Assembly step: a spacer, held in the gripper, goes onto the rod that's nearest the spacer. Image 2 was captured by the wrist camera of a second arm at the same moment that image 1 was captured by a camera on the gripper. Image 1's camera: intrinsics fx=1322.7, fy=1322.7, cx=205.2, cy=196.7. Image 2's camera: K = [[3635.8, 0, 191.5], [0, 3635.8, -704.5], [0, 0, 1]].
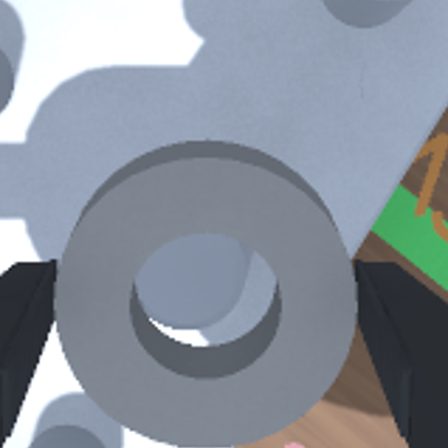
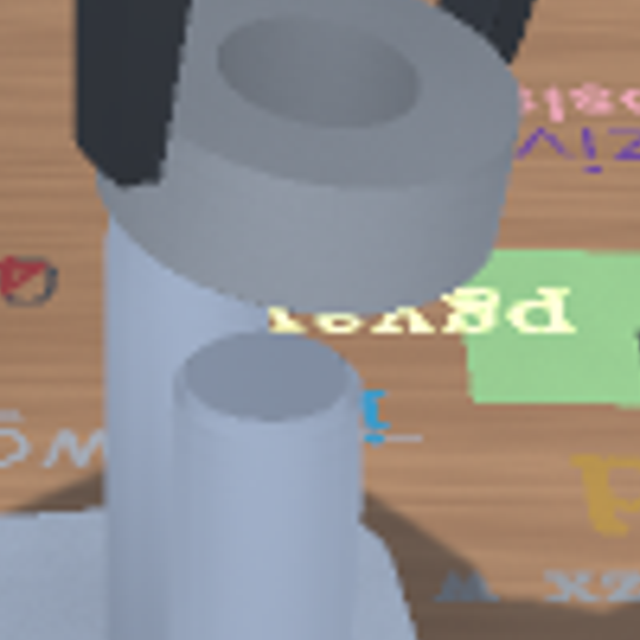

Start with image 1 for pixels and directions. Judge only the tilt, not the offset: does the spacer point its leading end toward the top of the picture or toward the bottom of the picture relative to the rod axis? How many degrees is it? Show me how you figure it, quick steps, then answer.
Leading end at (205, 278)
10 mm back along its center line: (205, 301)
If it were straight, that would be at (199, 289)
The difference has a component of 11.7 px toward the bottom of the picture
At about 8.51 px/mm, that's 11.7 / 8.51 = 1.4 mm
Its tail end leans asin(1.4 / 10) = 8° that way, so its leading end points toward the top of the picture
=> Up, 8 degrees

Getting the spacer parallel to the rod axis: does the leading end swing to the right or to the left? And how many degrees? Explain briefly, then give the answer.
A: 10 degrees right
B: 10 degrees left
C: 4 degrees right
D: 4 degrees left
Leading end at (205, 278)
10 mm back along its center line: (205, 301)
If it were straight, that would be at (199, 289)
The difference has a component of 5.6 px to the right
At about 8.55 px/mm, that's 5.6 / 8.55 = 0.7 mm
Its tail end leans asin(0.7 / 10) = 4° that way, so its leading end points to the left
=> C

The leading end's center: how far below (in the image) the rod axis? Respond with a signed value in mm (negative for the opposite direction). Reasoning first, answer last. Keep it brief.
Leading end at (205, 278), rod at (185, 272)
Gap along the axis ≈ 15.3 mm
Pushed straight on, it lands at (213, 264)
Its miss has a component of 8.6 px toward the top of the picture
Scale that way ≈ 7.32 px/mm
Offset = 8.6 / 7.32 = 1.2 mm
=> -1.2
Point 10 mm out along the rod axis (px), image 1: (178, 282)
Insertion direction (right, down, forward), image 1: [0.07, -0.07, 1.00]
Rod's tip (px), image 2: (267, 375)
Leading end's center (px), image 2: (295, 195)
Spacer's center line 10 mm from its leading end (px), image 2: (314, 94)
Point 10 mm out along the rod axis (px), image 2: (269, 271)
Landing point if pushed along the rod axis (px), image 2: (292, 354)
